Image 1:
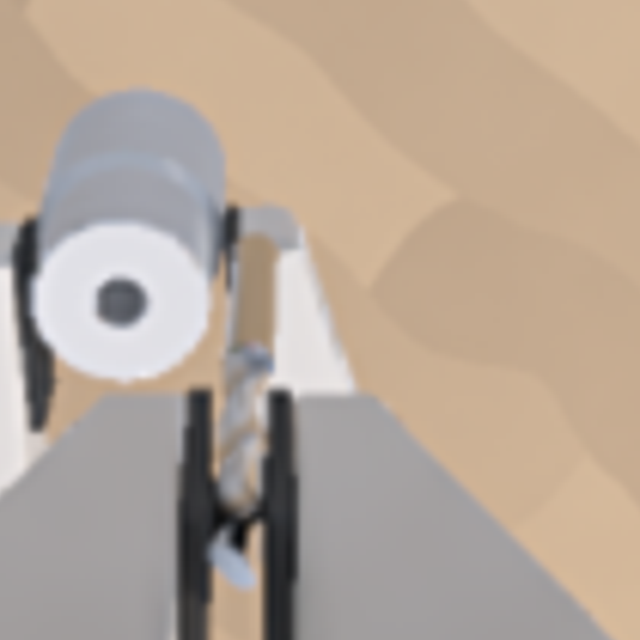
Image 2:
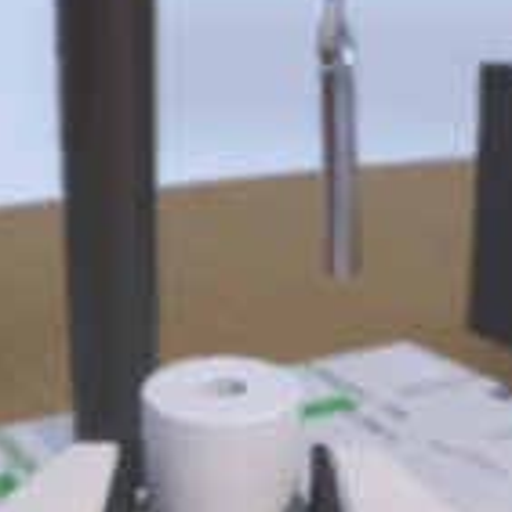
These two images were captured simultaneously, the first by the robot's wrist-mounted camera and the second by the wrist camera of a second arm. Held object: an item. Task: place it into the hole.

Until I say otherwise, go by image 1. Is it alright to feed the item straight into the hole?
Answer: Not yet. Shift the item 14 mm left and 12 mm to the far side. Then slide it straight in.

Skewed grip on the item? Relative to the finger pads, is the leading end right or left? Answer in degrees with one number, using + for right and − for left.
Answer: 2
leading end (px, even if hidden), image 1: x=256, y=252
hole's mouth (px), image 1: x=120, y=302
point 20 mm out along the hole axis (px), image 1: x=107, y=389
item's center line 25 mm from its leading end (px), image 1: x=248, y=360
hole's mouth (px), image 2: x=221, y=386
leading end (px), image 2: x=342, y=276
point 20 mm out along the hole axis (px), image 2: x=218, y=224
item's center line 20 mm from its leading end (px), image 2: x=338, y=116
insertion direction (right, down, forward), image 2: [0.05, 0.90, 0.42]
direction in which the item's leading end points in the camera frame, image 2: [0.08, 0.92, 0.40]
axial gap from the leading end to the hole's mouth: 11 mm
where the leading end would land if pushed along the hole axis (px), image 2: x=339, y=355
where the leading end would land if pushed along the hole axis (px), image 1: x=256, y=212

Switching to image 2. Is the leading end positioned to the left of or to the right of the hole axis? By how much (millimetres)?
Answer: 14 mm right

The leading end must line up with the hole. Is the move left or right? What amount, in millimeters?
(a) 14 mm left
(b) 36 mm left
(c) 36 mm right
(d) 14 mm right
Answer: a

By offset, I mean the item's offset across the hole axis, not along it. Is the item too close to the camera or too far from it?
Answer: Too far
